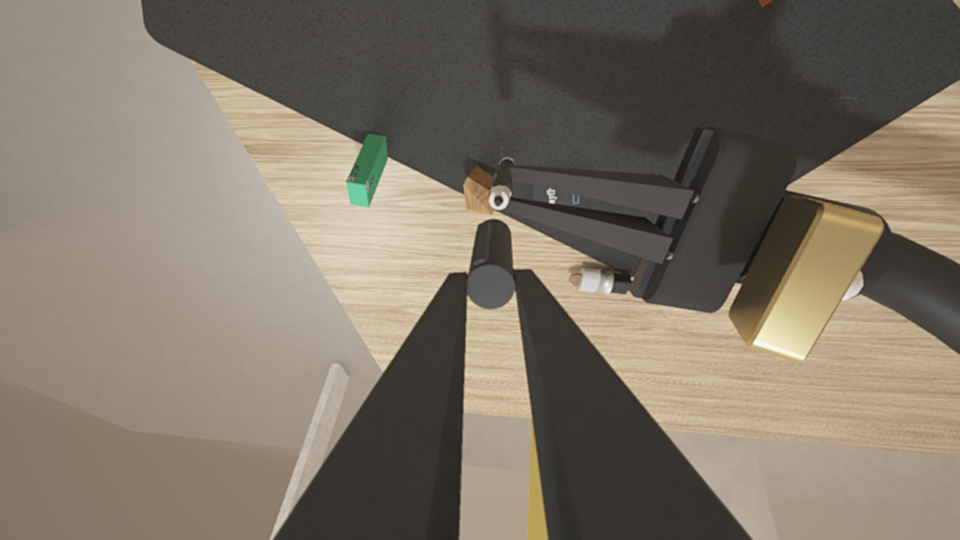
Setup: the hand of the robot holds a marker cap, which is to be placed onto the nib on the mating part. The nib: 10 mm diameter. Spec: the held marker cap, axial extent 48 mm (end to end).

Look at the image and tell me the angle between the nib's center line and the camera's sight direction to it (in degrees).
15 degrees
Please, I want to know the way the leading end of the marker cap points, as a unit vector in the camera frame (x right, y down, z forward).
[0.05, -0.40, 0.92]
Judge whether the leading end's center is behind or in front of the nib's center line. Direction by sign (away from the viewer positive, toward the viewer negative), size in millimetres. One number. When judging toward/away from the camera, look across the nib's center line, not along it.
5.1
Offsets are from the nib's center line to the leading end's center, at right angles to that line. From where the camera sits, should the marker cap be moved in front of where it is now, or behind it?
in front
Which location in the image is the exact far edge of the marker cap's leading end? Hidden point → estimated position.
[489, 252]
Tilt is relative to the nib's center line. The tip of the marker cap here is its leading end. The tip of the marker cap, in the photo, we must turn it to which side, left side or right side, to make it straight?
right
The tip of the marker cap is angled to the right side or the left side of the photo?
It is angled to the left side.
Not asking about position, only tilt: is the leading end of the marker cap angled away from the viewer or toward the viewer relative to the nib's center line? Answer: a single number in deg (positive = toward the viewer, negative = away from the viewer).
-1
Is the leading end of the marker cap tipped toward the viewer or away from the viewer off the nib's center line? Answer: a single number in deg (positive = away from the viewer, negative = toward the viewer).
1
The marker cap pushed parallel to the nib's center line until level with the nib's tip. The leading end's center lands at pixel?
[498, 214]
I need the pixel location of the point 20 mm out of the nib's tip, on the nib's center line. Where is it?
[494, 216]
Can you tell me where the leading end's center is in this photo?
[493, 235]
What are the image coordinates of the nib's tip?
[497, 203]
